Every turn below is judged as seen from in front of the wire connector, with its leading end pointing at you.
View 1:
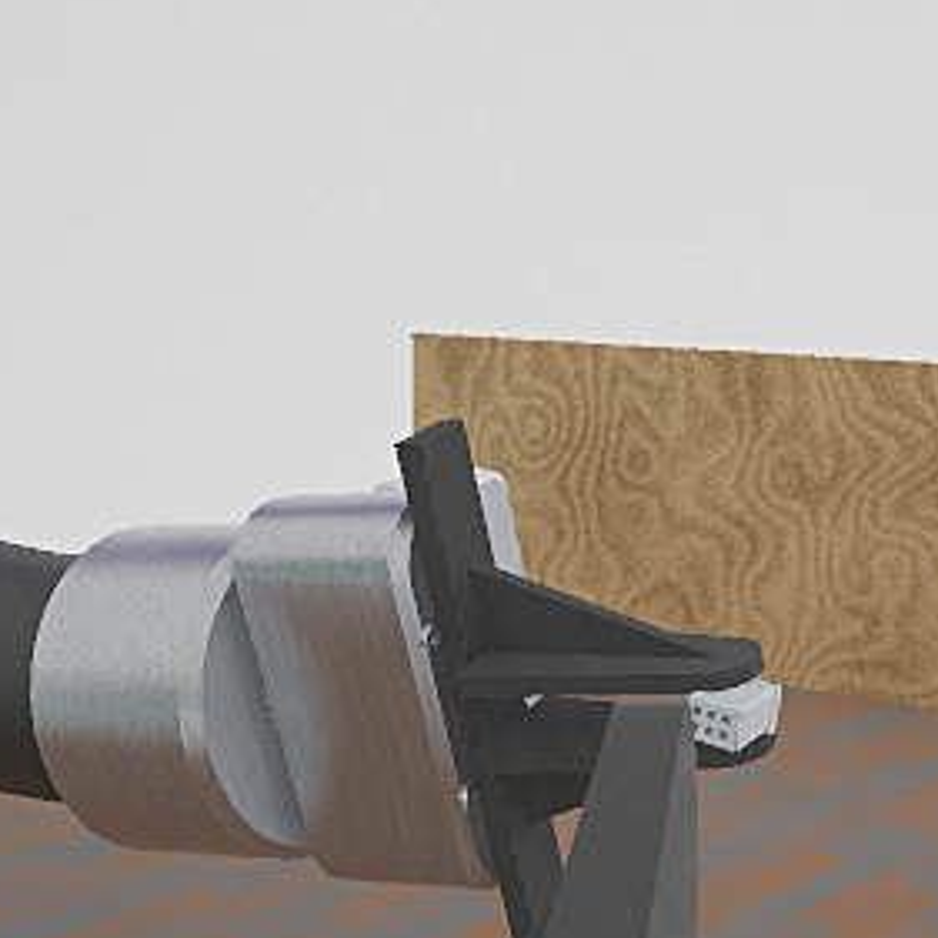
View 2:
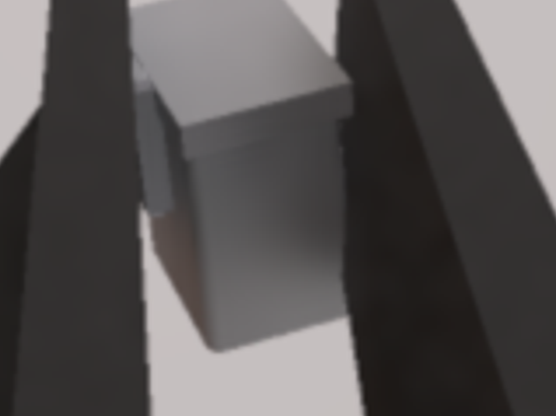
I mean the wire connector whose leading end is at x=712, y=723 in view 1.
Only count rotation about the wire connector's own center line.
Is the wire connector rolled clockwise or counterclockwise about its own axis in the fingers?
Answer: clockwise
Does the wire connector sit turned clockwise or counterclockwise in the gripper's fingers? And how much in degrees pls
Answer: clockwise, 16°
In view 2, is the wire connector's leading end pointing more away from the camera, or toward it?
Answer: away
